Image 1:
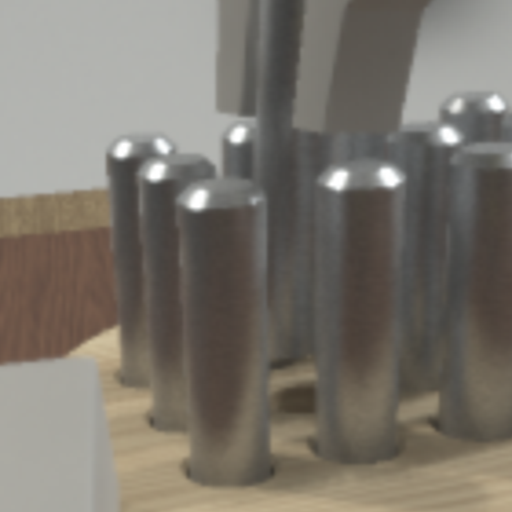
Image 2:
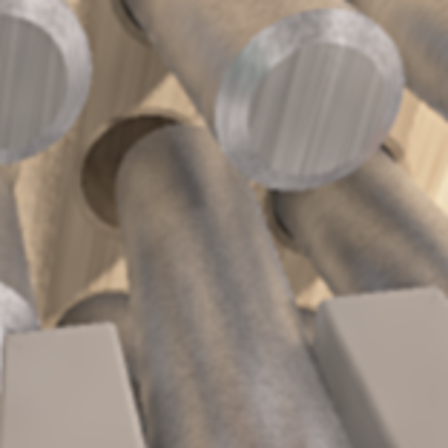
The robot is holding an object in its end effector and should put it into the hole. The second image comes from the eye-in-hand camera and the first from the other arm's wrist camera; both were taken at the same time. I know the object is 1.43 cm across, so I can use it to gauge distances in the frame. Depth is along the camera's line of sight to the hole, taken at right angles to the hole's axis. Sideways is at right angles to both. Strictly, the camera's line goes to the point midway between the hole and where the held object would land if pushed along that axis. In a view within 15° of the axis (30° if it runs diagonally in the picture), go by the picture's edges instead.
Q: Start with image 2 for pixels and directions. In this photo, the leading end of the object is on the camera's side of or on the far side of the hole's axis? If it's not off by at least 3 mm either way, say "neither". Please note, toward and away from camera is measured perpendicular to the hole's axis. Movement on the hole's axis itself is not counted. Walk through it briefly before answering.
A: Image 2: tip at (177, 177), hole at (144, 177)
Image 1: tip at (283, 352), hole at (303, 395)
Let g be the gap along the axis, d the offset away from image 2's camera, and s the offset to the right in image 2
s ≈ 3.4 mm
In image 2 it looks 1.7 mm out along the axis: 0.39 g + 0.92 d - 0.03 s = 1.7
In image 1 it looks 8.7 mm out along the axis: 0.92 g + 0.33 d + 0.21 s = 8.7
Solving: g = 9.4 mm, d = -2.0 mm
Answer: neither
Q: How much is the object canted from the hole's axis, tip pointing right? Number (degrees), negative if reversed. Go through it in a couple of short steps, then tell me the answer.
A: Tip at (177, 177)
50 mm back along its center line: (235, 410)
If it were straight, that would be at (295, 401)
The difference has a component of 57.3 px left
At about 13.08 px/mm, that's 57.3 / 13.08 = 4.4 mm
Its tail end leans asin(4.4 / 50) = 5° that way, so its tip points right
Answer: +5
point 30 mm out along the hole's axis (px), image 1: (303, 251)
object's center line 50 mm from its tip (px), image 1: (297, 97)
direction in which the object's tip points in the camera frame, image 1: [0.03, 0.87, 0.49]
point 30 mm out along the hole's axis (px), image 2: (191, 281)
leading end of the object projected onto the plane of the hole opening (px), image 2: (163, 150)
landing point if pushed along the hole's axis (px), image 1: (283, 395)
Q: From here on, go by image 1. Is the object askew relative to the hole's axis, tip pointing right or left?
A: left
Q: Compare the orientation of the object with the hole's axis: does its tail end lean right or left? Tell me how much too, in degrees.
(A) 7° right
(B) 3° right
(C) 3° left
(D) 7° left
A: B
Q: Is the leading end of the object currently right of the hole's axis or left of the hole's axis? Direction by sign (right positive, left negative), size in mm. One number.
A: -4.0
